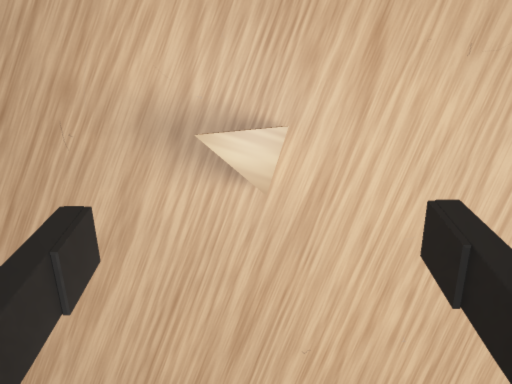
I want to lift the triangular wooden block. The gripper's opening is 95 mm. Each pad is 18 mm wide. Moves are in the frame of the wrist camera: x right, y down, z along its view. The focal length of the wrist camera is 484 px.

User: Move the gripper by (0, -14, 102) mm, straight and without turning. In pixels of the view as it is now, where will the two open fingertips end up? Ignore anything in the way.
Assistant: (164, 187) and (353, 184)

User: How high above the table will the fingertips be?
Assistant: -14 mm

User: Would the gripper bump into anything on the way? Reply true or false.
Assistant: true

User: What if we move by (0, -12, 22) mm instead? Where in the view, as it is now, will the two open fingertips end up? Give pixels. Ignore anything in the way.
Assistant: (118, 193) and (400, 188)
